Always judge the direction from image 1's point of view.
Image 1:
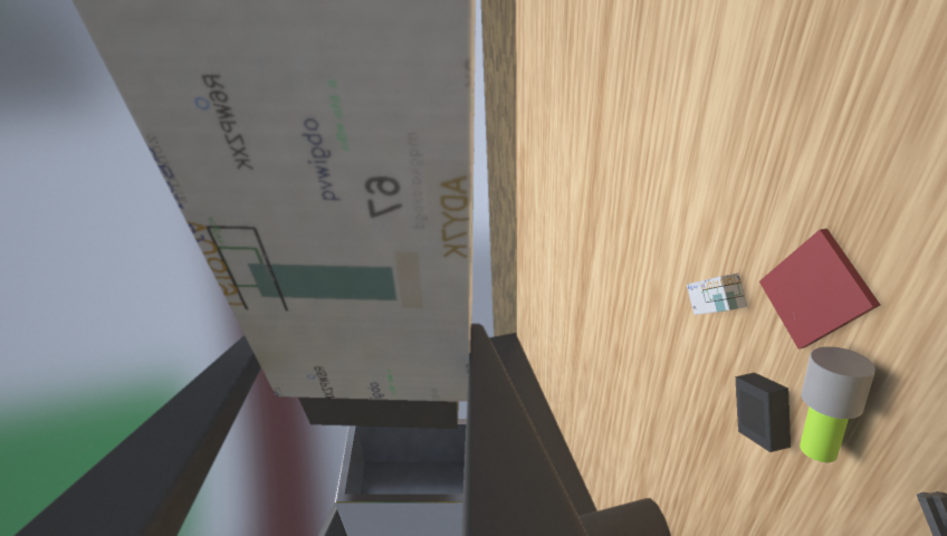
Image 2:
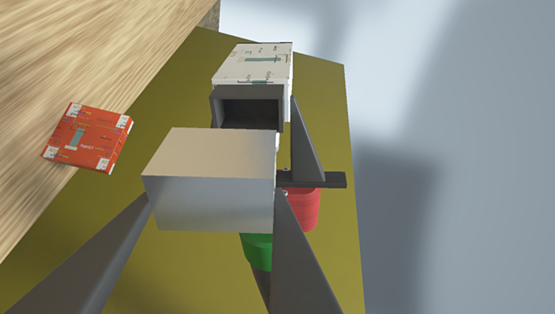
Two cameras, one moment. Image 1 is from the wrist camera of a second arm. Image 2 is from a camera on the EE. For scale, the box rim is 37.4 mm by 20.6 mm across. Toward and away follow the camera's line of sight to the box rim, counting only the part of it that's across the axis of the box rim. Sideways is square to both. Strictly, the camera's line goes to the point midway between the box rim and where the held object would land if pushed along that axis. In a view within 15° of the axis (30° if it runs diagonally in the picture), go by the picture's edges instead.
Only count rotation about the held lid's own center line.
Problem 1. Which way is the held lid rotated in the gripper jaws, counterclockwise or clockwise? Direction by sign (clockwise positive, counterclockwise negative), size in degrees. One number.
0
